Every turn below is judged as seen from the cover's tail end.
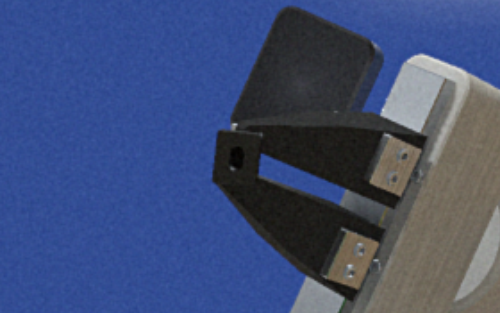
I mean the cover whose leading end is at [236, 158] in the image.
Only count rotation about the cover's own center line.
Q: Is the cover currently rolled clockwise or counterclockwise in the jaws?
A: clockwise
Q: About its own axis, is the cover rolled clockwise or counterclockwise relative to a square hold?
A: clockwise
